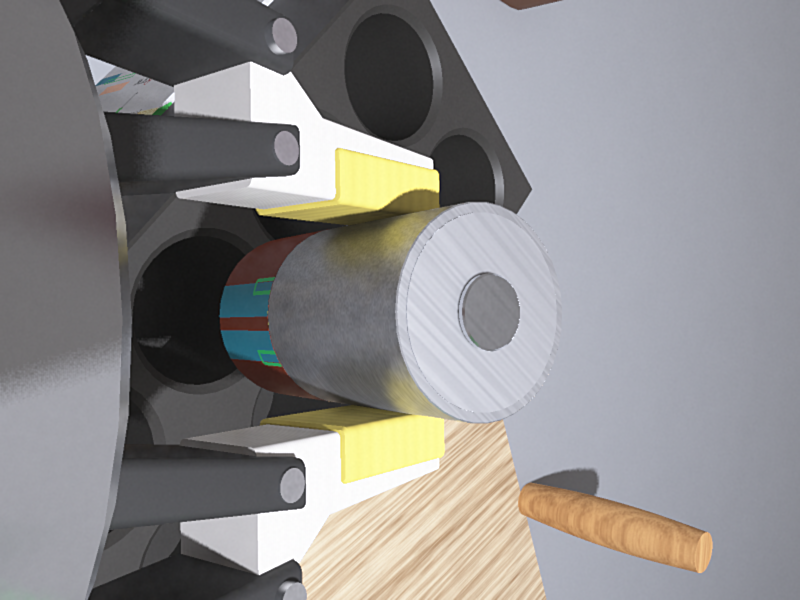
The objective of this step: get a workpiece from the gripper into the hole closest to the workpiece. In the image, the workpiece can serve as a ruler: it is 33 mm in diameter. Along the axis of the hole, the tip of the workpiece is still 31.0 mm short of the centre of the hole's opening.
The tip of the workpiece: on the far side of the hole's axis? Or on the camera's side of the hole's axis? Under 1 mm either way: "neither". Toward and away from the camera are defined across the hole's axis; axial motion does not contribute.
Far side

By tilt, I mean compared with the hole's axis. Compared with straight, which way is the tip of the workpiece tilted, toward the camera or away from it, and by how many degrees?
Away from the camera, 10°

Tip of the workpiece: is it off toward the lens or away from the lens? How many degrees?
Away from the lens, 10°

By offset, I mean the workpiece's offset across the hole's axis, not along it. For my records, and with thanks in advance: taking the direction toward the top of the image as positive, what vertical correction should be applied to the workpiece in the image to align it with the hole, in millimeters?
-1.7 mm

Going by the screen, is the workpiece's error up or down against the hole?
The error is up on the screen.

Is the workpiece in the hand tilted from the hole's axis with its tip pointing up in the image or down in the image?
Down

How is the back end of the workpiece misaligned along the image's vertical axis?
Tilted up

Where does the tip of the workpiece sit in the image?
(292, 316)

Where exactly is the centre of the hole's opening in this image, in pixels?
(207, 311)

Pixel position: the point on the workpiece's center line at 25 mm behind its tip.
(356, 314)

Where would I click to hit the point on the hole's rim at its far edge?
(268, 320)

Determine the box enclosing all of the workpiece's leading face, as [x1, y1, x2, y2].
[219, 238, 358, 394]

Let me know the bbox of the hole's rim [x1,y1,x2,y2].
[137, 236, 269, 386]

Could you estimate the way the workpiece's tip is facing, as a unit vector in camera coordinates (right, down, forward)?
[-0.58, 0.03, 0.81]

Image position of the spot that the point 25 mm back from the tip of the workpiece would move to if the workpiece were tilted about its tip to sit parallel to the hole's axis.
(373, 327)

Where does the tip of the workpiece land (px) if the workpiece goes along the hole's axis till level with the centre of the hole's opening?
(213, 305)
